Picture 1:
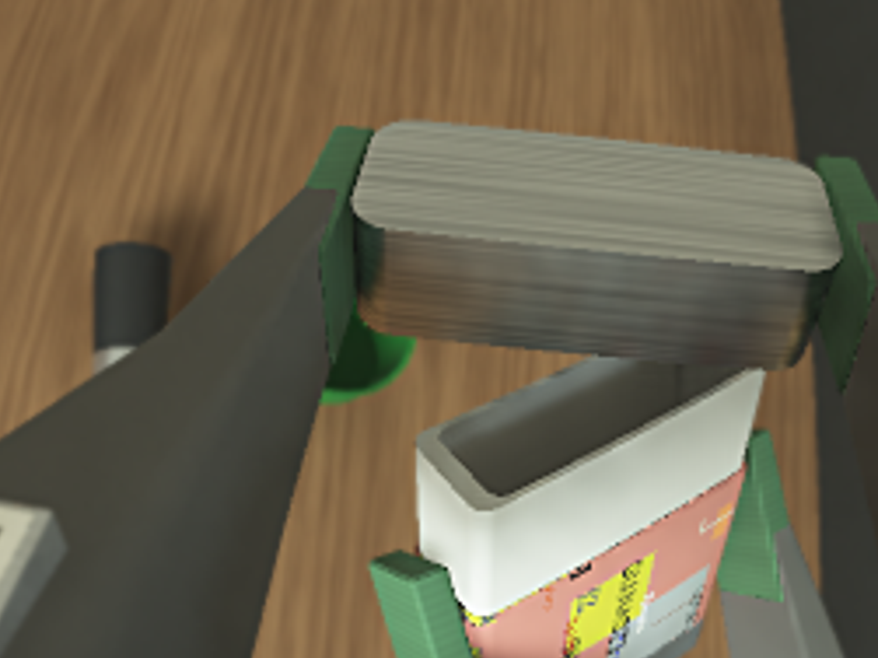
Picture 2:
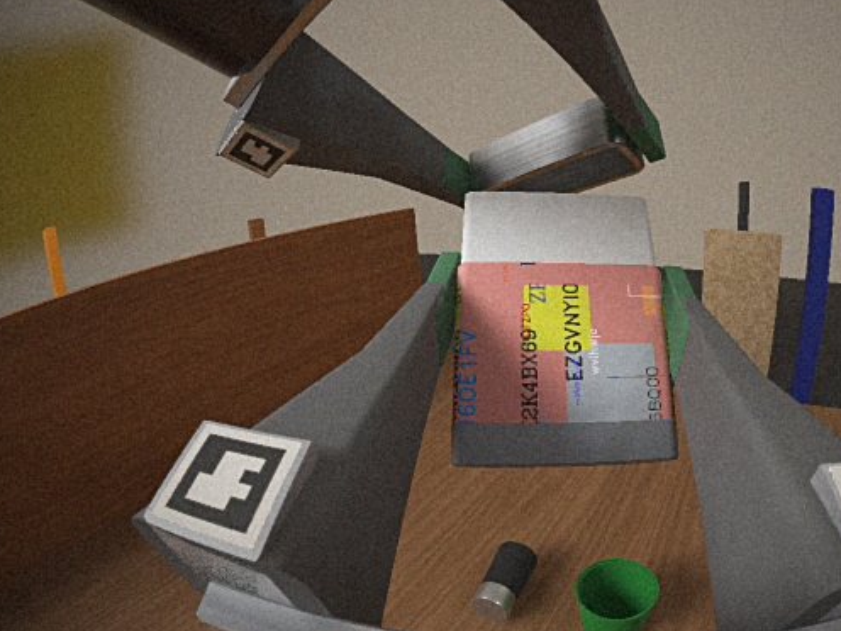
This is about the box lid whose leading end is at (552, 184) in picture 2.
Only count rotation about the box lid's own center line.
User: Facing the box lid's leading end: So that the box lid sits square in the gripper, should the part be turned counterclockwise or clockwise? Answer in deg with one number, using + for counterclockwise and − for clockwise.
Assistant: 0
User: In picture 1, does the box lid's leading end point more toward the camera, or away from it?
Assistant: Away
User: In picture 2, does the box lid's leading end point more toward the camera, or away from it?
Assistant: Toward
